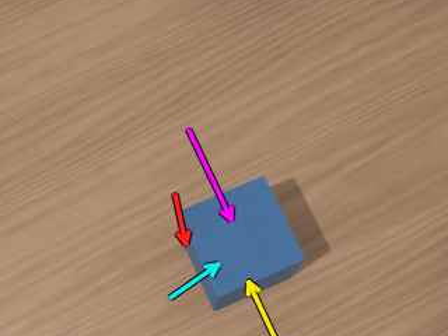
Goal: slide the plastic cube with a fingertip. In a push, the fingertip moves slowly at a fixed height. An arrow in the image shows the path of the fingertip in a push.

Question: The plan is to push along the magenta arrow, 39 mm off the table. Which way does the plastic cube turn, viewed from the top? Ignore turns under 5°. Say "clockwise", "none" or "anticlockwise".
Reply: none
